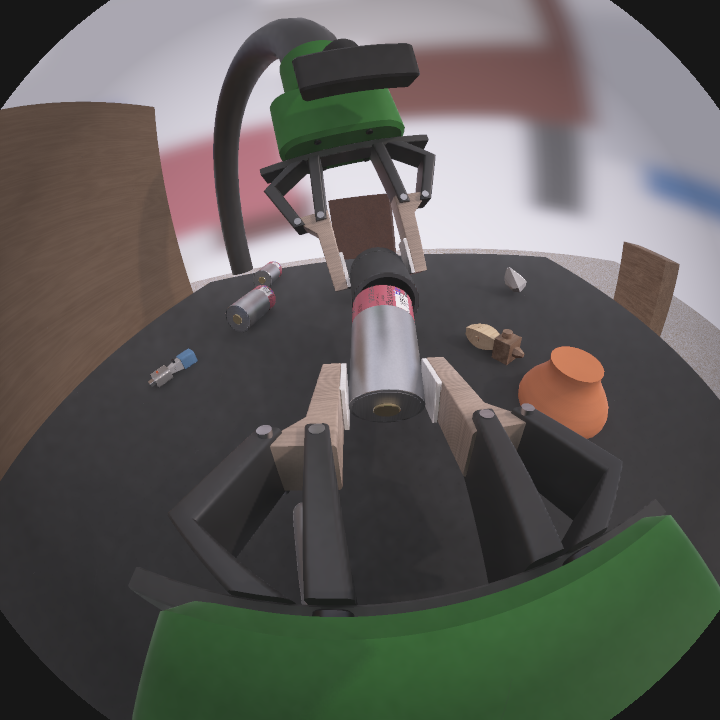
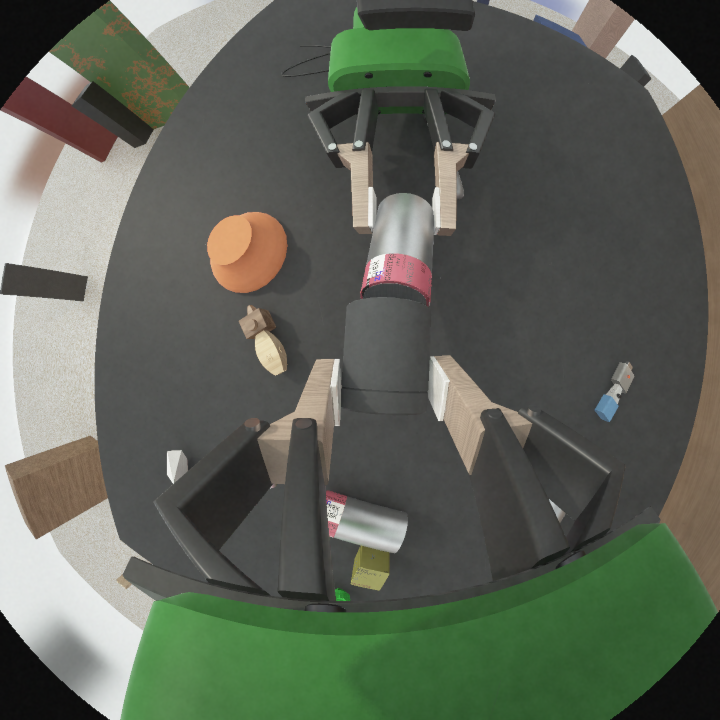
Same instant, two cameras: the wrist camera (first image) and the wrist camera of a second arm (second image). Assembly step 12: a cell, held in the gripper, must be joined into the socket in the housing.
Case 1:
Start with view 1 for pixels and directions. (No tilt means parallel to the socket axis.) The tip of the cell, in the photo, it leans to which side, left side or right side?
right
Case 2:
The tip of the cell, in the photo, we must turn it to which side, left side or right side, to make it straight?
left
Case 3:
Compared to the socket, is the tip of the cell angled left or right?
Right.
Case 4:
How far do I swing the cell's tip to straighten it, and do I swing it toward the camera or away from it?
13°, away from the camera
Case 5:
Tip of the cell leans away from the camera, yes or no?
No
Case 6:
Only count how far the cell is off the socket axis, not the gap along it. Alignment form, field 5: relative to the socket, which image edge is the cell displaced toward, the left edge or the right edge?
Left edge
